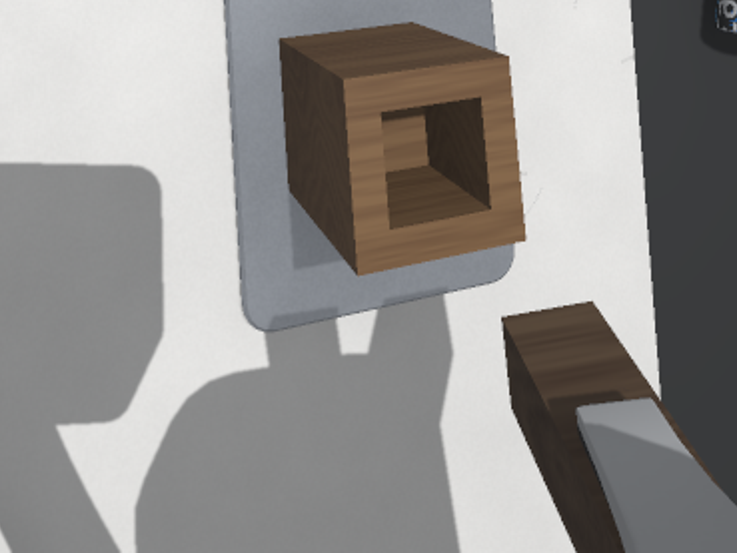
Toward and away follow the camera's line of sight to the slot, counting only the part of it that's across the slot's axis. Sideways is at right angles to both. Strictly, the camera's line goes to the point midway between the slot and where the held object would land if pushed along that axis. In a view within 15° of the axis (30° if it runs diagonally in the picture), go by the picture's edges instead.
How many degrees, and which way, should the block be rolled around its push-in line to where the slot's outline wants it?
4° clockwise.

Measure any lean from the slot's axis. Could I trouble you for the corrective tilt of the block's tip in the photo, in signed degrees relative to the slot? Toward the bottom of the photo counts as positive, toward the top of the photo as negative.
+14°

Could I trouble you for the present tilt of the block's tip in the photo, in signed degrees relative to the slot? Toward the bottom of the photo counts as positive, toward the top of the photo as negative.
-14°

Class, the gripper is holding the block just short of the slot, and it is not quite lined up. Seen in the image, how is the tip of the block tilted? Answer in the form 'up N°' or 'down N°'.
up 14°

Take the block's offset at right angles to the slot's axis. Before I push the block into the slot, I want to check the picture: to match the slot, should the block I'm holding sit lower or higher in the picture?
higher

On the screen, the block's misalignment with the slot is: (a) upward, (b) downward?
(b) downward

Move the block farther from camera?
No

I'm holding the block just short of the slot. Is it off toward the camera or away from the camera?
It's off away from the camera.

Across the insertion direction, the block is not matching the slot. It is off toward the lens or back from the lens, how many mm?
Back from the lens, 26.7 mm.
